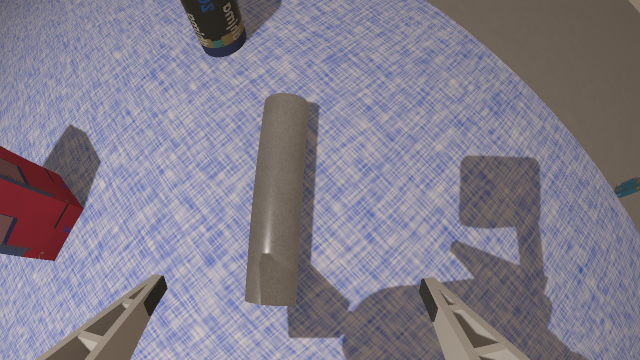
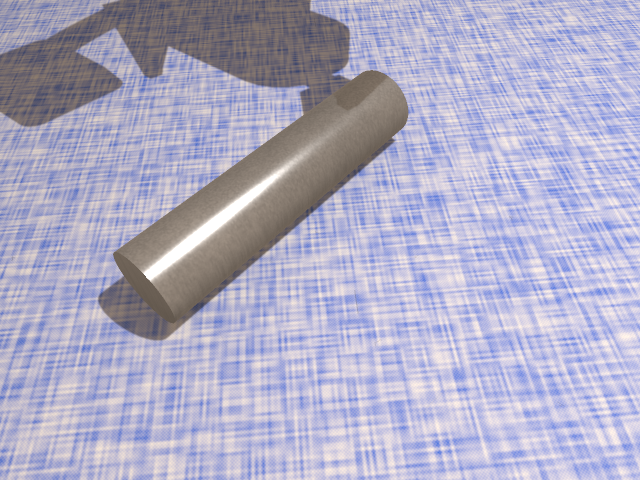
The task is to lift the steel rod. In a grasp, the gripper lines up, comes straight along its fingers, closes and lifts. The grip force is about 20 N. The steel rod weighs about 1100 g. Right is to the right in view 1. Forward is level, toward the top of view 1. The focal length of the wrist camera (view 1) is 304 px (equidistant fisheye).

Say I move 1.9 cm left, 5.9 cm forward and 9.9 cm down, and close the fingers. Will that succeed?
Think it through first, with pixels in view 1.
Open fingertips: (211, 195) and (347, 195)
Their height above the table: 1.5 cm
Way in: clear.
The fingers overlap it by 2.7 cm from their tips.
Width at the pads: 3.5 cm
Once gripped, the pads press on it head-on.
Weight: about 1100 g
Center of mass: (277, 196)
The pads can hold that.
Answer: Yes

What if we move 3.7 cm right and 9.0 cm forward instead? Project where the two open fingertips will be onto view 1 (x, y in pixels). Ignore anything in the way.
(263, 82) and (471, 88)

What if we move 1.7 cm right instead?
(203, 285) and (458, 281)

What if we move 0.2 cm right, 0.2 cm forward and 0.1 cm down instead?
(170, 277) and (422, 279)

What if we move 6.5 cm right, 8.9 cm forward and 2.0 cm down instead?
(324, 103) and (498, 111)

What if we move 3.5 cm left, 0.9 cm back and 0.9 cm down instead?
(112, 290) and (327, 308)

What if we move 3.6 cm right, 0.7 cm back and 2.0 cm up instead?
(237, 315) and (526, 294)

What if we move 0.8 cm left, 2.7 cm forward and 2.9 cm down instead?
(181, 225) and (382, 226)
